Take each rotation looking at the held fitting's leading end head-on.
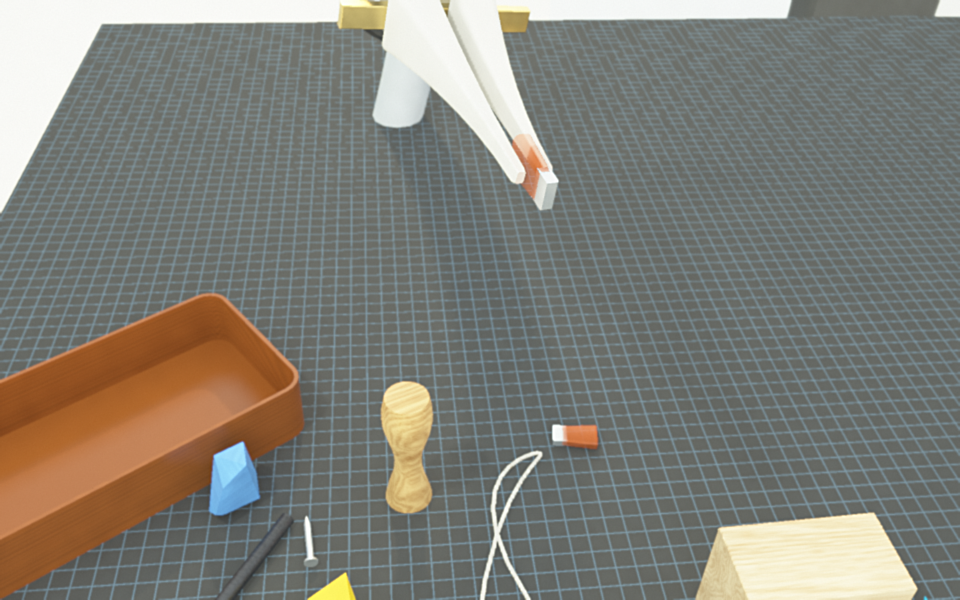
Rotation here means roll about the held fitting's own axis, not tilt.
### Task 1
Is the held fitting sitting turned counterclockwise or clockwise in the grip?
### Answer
counterclockwise
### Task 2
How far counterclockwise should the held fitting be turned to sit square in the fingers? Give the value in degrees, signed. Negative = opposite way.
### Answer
-4.0
